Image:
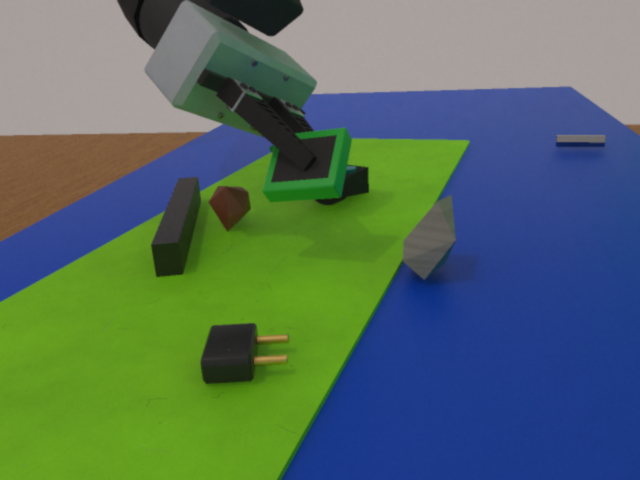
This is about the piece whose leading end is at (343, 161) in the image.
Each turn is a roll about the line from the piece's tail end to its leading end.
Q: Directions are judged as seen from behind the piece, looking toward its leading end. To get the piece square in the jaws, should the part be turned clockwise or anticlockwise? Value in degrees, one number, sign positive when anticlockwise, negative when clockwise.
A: -25
